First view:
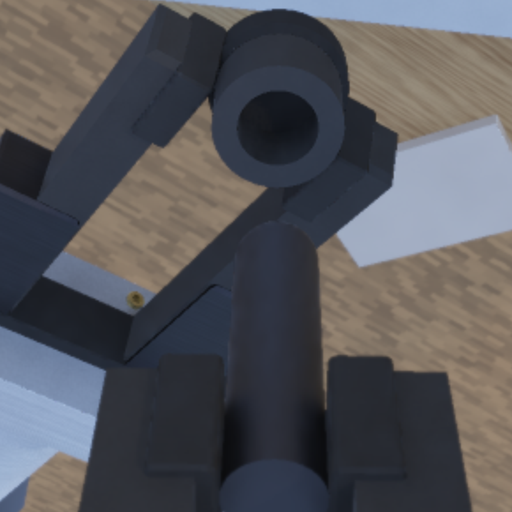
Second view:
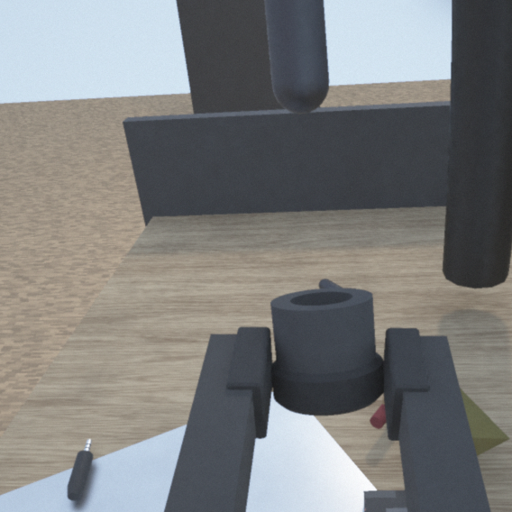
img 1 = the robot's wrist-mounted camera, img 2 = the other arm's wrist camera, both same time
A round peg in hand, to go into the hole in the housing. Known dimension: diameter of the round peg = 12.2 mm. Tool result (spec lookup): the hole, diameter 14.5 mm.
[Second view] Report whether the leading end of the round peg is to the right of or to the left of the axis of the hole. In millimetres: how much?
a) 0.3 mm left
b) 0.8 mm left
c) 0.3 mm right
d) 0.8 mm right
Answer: b

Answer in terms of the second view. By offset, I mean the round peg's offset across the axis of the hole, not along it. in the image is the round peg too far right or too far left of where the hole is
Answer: too far left

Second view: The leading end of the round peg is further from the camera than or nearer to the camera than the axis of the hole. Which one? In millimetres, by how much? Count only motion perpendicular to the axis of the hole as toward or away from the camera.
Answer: 1.4 mm further

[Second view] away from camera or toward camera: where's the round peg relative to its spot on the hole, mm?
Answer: away from camera, 1.4 mm
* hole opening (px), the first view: (277, 128)
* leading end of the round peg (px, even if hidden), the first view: (276, 241)
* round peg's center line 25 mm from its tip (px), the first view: (275, 341)
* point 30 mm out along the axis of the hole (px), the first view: (276, 214)
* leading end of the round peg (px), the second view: (303, 113)
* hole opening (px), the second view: (321, 298)
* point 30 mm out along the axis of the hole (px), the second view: (310, 163)
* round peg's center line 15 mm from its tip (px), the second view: (297, 37)
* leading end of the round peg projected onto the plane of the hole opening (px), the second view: (317, 297)
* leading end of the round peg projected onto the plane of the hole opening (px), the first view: (277, 120)

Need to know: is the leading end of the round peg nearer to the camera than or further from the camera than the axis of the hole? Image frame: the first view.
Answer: nearer

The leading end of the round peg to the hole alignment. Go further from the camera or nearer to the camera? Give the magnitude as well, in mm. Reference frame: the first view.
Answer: 1.6 mm further
